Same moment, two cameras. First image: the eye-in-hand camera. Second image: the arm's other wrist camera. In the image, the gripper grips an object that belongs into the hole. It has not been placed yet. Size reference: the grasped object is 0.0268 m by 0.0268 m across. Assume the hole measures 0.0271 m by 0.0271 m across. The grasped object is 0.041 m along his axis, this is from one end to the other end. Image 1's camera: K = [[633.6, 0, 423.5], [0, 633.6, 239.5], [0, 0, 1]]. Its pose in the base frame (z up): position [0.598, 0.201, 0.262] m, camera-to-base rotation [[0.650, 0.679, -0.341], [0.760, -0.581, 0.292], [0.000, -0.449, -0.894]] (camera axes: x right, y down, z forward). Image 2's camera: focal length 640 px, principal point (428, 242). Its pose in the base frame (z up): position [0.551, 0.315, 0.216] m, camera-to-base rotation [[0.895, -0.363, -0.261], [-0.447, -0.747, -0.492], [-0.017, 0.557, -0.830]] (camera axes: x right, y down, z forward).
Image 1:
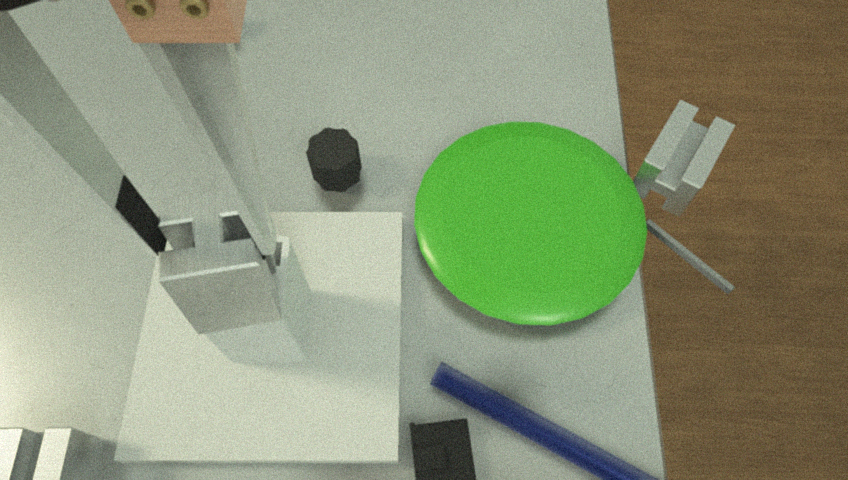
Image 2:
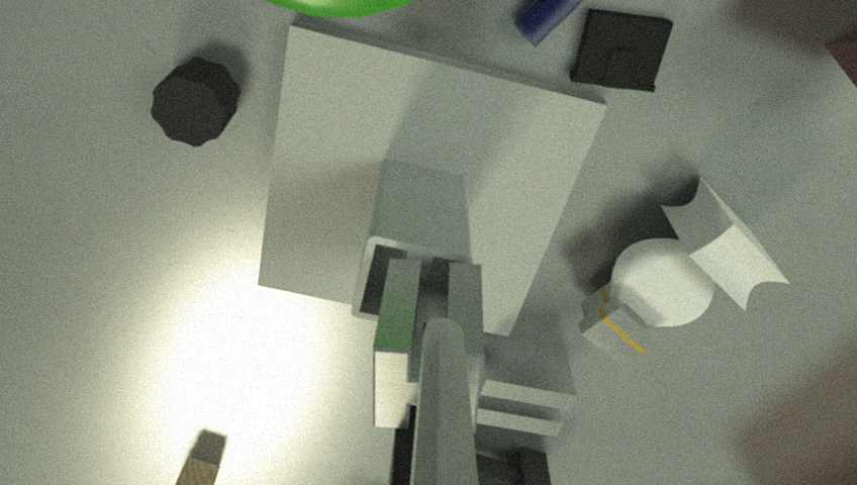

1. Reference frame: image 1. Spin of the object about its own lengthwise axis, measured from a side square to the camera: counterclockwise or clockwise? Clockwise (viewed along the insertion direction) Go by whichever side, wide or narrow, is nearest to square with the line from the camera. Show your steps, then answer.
Across its tip, its midline runs from (199, 297) to (276, 285)
Square to the camera, that would run from (202, 309) to (272, 274)
So it's rolled about 20° clockwise
Answer: Clockwise
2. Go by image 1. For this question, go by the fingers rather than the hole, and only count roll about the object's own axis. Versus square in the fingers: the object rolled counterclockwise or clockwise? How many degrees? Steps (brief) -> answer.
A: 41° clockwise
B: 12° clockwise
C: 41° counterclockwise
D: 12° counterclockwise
Across its tip, its midline runs from (199, 297) to (276, 285)
Square in the fingers, that would run from (200, 290) to (275, 292)
So it's rolled about 12° counterclockwise
Answer: D
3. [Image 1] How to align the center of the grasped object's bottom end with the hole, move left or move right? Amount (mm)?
1.4 mm left
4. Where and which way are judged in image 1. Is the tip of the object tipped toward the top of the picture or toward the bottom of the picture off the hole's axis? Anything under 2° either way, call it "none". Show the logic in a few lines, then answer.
Tip at (238, 291)
30 mm back along its center line: (216, 249)
If it were straight, that would be at (211, 253)
The difference has a component of 4.4 px toward the top of the picture
At about 3.08 px/mm, that's 4.4 / 3.08 = 1.4 mm
Its back end leans asin(1.4 / 30) = 3° that way, so its tip points toward the bottom of the picture
Answer: Down
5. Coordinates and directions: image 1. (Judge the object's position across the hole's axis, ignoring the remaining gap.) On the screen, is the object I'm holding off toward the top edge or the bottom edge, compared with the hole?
bottom
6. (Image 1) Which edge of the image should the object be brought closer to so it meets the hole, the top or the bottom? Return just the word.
top
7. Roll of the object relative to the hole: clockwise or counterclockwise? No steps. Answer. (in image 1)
Counterclockwise
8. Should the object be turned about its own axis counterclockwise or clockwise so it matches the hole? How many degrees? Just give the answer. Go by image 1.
12° clockwise
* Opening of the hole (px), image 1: (239, 276)
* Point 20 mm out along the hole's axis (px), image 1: (223, 252)
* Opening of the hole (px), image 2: (410, 287)
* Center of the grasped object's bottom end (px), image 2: (433, 297)
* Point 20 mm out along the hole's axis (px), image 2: (407, 331)
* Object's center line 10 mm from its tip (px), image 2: (431, 317)
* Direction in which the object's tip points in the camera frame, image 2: [0.05, -0.51, 0.86]
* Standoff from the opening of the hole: 4.0 mm
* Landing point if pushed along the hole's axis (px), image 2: (433, 289)
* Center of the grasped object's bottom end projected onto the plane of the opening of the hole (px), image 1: (241, 295)
